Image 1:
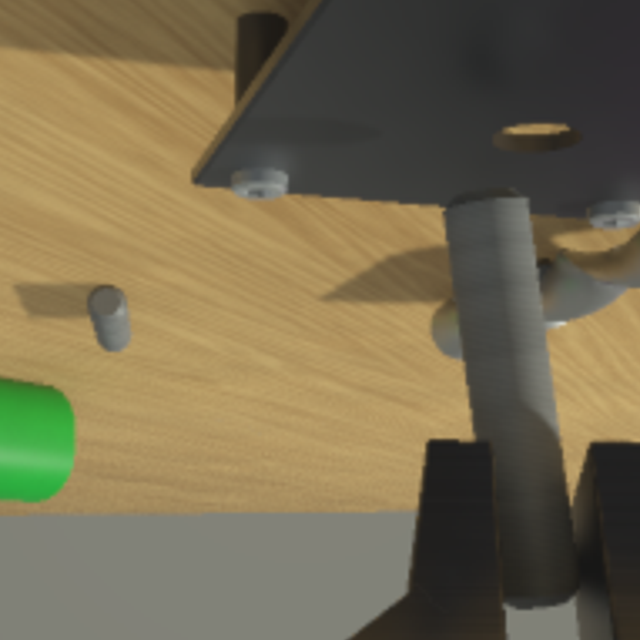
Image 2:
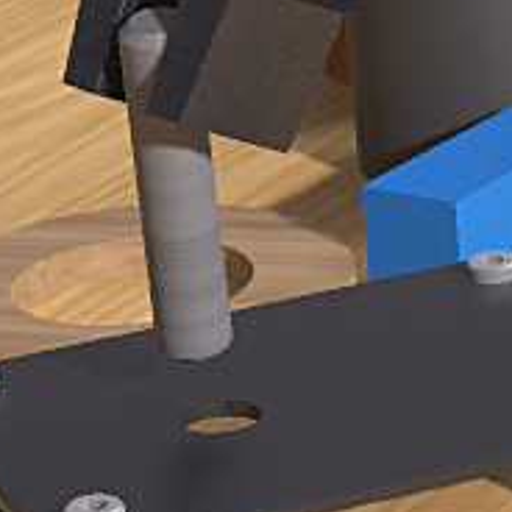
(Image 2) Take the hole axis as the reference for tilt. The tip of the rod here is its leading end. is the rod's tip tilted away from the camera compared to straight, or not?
yes
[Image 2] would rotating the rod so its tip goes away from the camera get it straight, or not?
no
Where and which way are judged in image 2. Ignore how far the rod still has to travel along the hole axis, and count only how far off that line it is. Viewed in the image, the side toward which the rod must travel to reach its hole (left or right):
Right
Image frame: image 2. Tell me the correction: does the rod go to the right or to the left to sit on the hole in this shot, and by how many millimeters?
To the right, 1.7 millimeters
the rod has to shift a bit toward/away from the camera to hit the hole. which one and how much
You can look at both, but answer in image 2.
toward, 4.6 mm
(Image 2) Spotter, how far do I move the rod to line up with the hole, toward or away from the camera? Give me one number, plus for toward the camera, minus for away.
+4.6 mm
